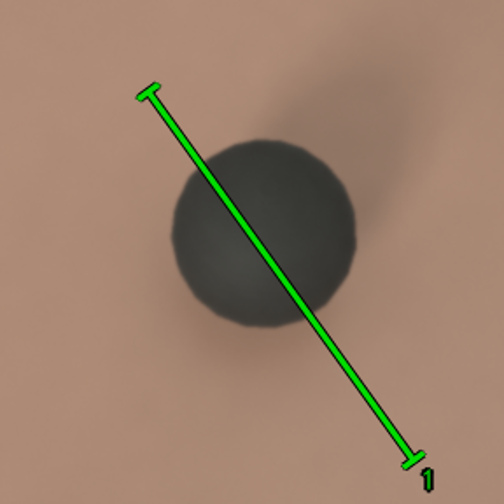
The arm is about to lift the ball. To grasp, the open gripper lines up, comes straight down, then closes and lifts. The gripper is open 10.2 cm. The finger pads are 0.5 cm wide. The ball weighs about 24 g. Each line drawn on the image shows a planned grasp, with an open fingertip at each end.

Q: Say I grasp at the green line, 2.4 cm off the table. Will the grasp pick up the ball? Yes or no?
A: Yes
